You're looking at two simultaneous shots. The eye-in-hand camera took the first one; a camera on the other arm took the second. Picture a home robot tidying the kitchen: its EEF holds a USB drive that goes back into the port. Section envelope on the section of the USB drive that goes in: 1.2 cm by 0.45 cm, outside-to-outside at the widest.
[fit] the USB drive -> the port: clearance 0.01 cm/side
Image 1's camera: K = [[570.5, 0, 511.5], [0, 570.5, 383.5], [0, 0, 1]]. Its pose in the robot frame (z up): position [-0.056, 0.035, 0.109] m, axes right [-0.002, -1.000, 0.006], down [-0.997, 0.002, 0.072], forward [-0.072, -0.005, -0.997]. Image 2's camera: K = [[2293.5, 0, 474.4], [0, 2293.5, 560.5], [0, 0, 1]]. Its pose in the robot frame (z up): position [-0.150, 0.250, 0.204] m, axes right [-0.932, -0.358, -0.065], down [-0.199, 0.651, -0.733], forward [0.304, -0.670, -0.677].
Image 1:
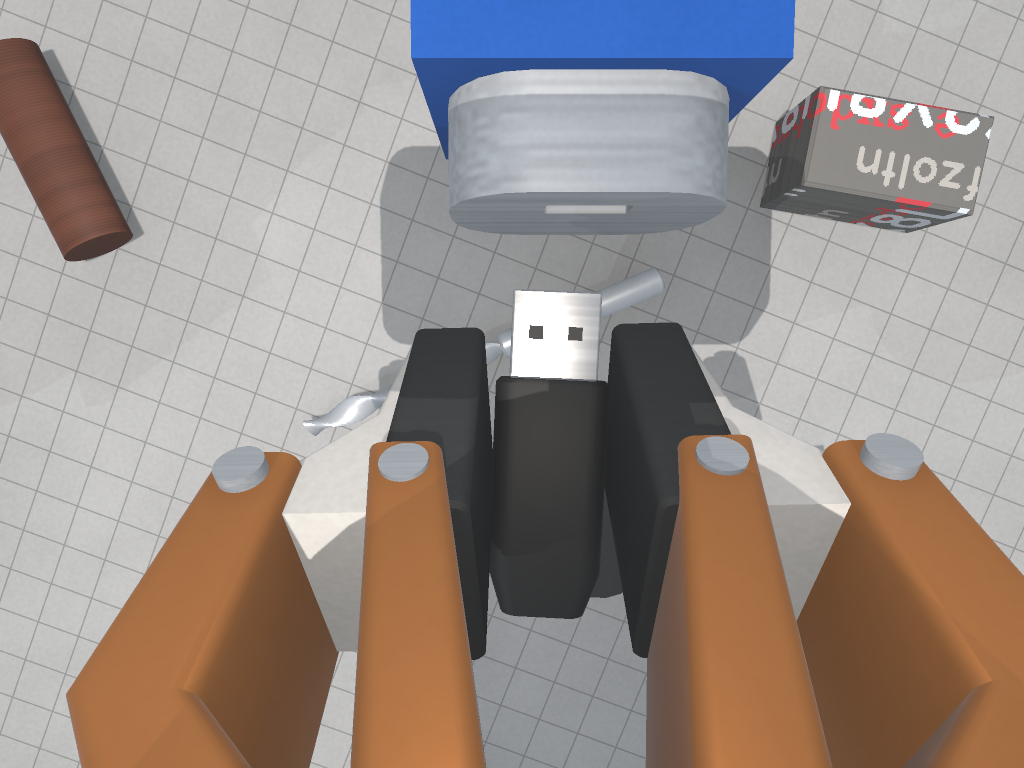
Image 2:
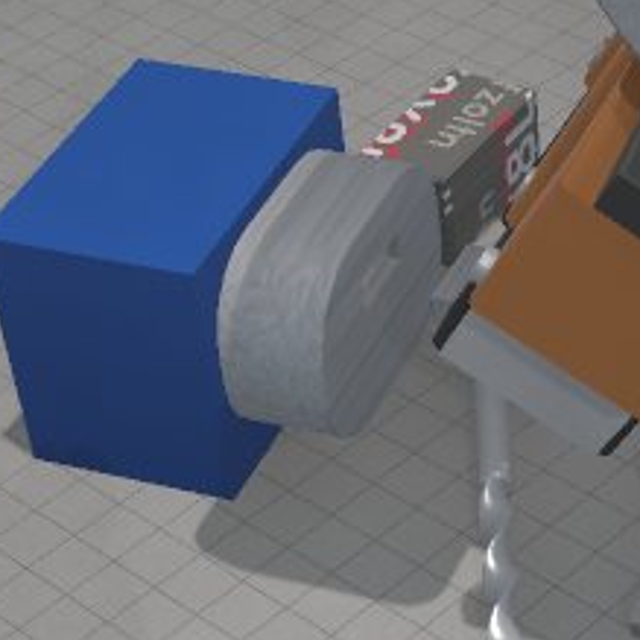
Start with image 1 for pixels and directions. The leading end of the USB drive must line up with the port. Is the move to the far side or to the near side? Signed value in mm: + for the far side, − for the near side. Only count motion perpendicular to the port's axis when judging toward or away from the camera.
+4.3

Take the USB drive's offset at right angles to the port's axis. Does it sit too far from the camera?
No.

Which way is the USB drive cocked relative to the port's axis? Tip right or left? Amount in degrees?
right, 3°

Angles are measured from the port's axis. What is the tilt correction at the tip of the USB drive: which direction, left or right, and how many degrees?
Left, 3°

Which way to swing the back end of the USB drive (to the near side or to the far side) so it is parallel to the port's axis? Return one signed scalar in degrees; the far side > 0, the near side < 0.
+1

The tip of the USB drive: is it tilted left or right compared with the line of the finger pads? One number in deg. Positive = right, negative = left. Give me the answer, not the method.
+4

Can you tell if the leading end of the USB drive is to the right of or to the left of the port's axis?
left

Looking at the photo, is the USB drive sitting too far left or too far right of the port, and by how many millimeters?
Too far left, 4.2 mm
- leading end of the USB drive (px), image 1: (556, 292)
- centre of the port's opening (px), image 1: (587, 209)
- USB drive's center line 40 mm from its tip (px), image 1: (543, 575)
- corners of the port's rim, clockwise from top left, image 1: (545, 205), (634, 205), (626, 213), (543, 213)
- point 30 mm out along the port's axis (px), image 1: (586, 417)
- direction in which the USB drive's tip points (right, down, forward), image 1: [0.05, -1.00, -0.05]
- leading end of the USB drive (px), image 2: (450, 282)
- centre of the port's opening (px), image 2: (381, 271)
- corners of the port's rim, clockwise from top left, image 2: (397, 231), (400, 260), (365, 312), (361, 283)
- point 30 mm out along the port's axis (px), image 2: (593, 308)
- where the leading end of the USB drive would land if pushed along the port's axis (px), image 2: (365, 268)
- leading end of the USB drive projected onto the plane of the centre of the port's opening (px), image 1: (557, 203)

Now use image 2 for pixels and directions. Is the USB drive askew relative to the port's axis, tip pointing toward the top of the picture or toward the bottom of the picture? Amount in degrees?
up, 1°
